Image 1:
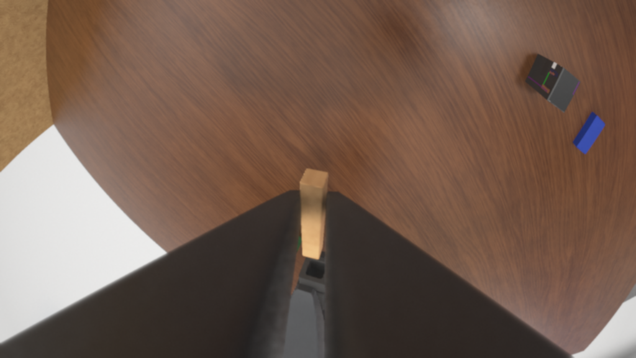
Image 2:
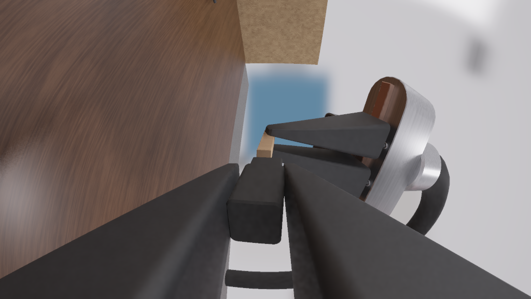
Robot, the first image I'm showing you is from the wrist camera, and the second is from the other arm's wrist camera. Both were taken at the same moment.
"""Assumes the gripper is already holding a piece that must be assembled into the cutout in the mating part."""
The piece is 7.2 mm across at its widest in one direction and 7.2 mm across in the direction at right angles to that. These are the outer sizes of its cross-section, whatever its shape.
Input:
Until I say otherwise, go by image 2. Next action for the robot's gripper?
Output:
Twist the piece 2° clockwise, as seen from its tail end. Shift the piece 4 mm right and 2 mm to the far side. Then slide it straight in.

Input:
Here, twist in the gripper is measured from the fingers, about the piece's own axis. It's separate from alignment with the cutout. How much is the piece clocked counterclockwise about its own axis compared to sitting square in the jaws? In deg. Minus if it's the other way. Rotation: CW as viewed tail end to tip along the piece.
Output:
-13
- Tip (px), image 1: (312, 250)
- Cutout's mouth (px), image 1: (316, 268)
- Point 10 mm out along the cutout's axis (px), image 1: (316, 258)
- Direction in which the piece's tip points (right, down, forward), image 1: [-0.03, 0.74, 0.67]
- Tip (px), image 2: (263, 156)
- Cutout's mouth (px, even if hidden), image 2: (267, 171)
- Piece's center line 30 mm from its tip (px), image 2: (268, 140)
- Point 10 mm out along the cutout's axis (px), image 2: (269, 162)
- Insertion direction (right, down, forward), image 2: [-0.11, 0.32, -0.94]
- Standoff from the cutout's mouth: 11 mm
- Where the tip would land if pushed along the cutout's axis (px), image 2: (260, 165)
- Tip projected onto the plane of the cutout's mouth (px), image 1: (312, 261)
